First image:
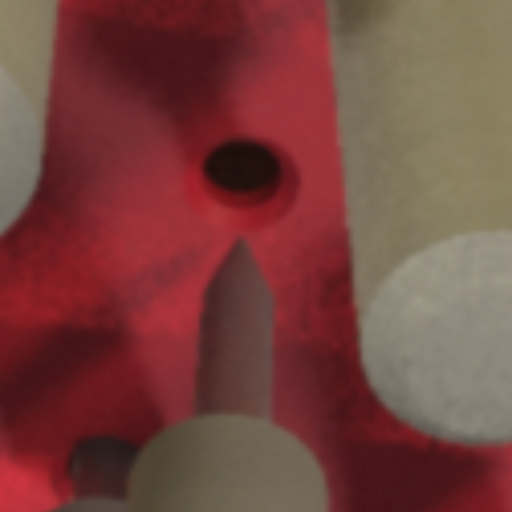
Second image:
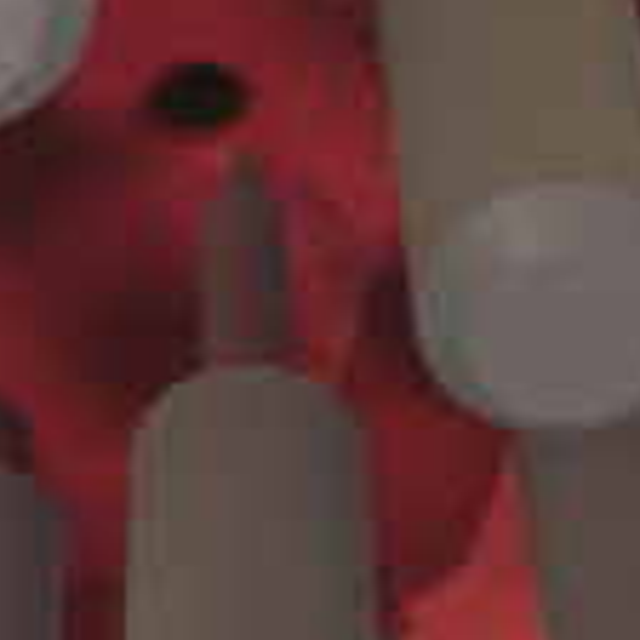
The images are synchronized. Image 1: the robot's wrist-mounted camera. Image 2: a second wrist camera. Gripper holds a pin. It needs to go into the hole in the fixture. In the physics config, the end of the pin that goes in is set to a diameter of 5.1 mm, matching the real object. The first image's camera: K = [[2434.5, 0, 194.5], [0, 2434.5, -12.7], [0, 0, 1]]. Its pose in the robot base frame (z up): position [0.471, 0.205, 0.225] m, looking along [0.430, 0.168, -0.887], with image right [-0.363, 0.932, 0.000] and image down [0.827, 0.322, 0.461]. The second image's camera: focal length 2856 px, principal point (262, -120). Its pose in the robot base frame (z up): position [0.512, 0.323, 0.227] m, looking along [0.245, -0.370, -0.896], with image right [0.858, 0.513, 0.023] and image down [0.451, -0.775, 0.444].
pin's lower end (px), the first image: (240, 241)
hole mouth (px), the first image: (241, 183)
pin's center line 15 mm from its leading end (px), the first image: (234, 363)
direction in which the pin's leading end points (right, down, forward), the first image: [0.05, -0.46, 0.89]
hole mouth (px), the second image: (200, 115)
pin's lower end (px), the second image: (244, 151)
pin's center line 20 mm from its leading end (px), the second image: (247, 354)
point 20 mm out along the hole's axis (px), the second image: (201, 297)
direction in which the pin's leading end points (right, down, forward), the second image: [-0.01, -0.48, 0.87]
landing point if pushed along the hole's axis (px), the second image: (243, 122)
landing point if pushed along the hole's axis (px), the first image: (240, 215)
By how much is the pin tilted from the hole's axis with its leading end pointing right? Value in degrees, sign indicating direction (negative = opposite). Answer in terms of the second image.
1
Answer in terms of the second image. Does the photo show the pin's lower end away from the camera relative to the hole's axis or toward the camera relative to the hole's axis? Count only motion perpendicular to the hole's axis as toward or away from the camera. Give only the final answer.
away
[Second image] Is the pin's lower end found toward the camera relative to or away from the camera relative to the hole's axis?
away
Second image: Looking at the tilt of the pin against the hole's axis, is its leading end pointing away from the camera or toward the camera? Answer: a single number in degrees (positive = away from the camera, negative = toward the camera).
-3
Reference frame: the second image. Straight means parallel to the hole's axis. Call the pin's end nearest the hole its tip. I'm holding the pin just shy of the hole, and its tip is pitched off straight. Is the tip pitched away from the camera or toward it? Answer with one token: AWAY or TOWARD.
TOWARD
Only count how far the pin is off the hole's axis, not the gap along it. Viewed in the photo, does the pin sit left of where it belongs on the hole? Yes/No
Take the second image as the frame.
No
